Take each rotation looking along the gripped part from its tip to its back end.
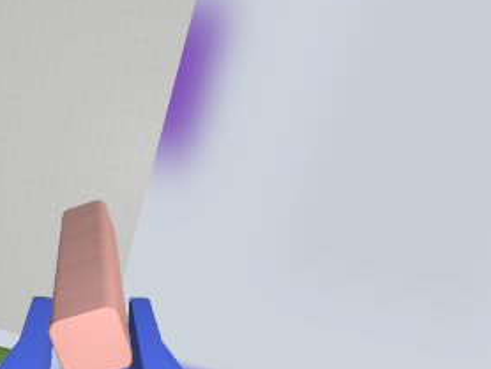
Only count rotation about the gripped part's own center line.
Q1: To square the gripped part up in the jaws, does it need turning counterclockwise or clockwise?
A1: Counterclockwise

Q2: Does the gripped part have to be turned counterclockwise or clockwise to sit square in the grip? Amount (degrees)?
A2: Counterclockwise, 18°

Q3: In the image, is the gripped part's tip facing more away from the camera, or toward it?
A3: Away
